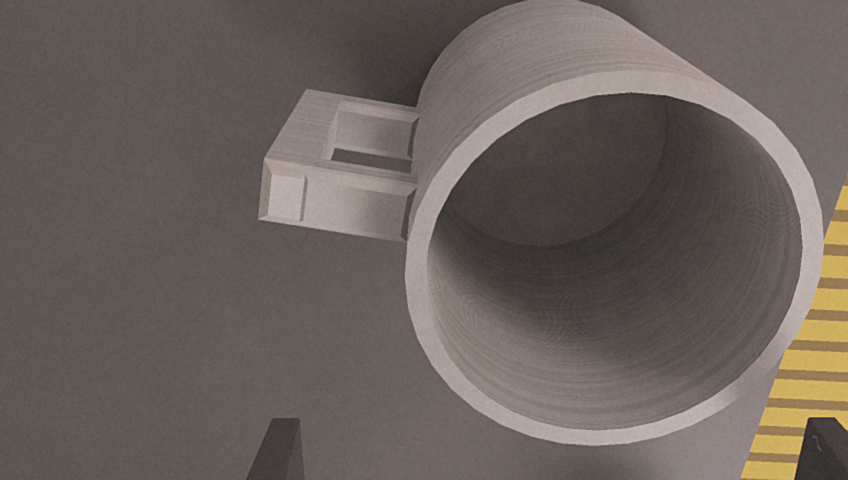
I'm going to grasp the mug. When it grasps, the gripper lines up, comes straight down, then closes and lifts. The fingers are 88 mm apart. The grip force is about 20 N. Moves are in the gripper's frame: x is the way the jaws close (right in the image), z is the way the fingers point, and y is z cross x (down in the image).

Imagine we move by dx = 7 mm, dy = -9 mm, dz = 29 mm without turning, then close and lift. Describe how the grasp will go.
It's held firmly, and lifts cleanly.

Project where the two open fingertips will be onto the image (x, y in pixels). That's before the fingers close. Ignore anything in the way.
(356, 337) and (783, 336)

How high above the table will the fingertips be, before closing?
69 mm
